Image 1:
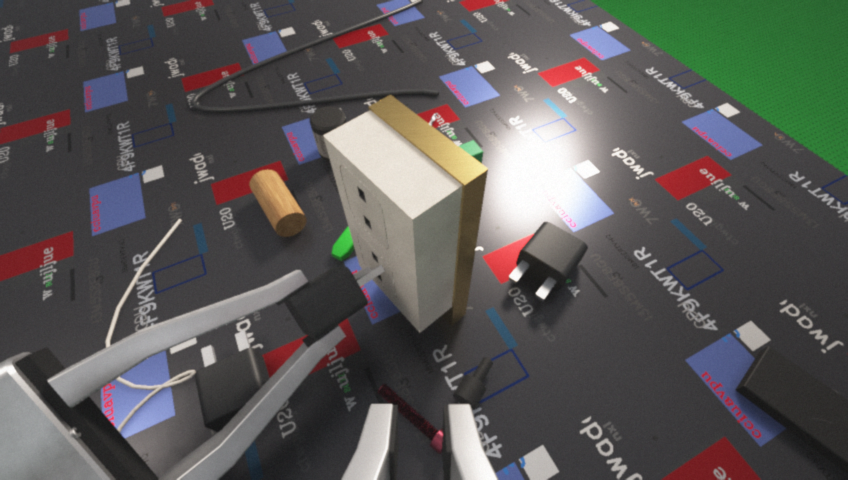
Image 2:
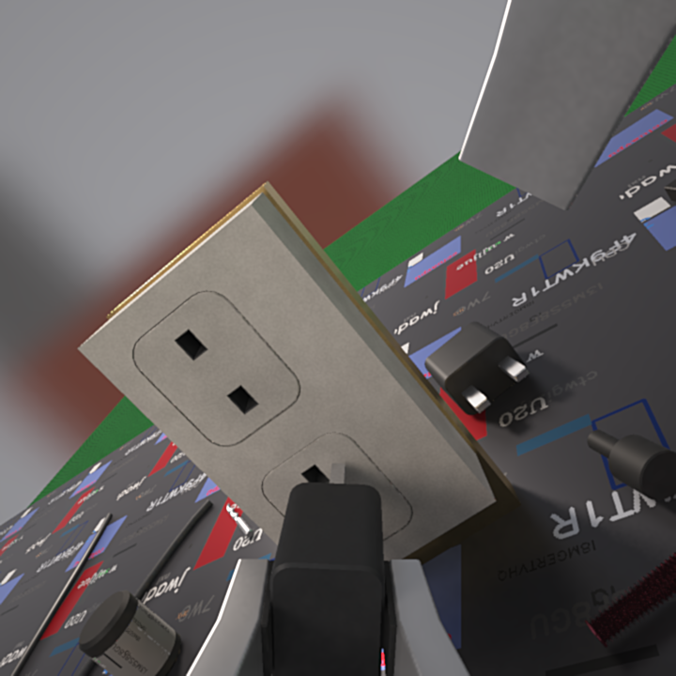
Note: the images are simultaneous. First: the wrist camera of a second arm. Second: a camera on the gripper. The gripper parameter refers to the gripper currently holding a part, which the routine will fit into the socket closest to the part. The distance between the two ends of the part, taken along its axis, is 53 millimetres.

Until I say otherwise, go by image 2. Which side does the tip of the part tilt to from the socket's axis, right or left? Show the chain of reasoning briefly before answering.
Tip at (338, 503)
50 mm back along its center line: (327, 626)
If it were straight, that would be at (340, 638)
The difference has a component of 12.3 px left
At about 4.35 px/mm, that's 12.3 / 4.35 = 2.8 mm
Its rear end leans asin(2.8 / 50) = 3° that way, so its tip points right
=> right
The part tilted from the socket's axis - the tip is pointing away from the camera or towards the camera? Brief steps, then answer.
Tip at (338, 503)
50 mm back along its center line: (327, 626)
If it were straight, that would be at (340, 638)
The difference has a component of 11.1 px towards the camera
At about 3.29 px/mm, that's 11.1 / 3.29 = 3.4 mm
Its rear end leans asin(3.4 / 50) = 4° that way, so its tip points away from the camera
=> away
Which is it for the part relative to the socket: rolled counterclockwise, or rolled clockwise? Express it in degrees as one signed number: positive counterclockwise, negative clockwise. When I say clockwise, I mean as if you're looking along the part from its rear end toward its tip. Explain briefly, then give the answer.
Across its tip, its midline runs from (331, 502) to (344, 503)
Matched to the socket, that would run from (332, 506) to (343, 499)
So it's rolled about 39° clockwise
=> -39
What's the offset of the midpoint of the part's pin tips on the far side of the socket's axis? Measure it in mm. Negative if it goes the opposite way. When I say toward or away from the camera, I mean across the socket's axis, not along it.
0.0
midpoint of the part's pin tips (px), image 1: (375, 268)
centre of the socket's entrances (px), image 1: (377, 267)
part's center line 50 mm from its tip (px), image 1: (302, 315)
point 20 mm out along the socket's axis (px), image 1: (349, 286)
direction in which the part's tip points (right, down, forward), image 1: [0.76, -0.49, 0.43]
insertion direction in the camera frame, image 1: [0.76, -0.54, 0.36]
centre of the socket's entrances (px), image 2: (337, 500)
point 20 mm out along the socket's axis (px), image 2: (338, 544)
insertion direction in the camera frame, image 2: [0.00, -0.35, 0.94]
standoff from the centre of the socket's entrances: 1.1 mm
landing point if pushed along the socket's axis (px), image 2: (337, 500)
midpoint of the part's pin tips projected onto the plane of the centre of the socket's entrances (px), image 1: (377, 267)
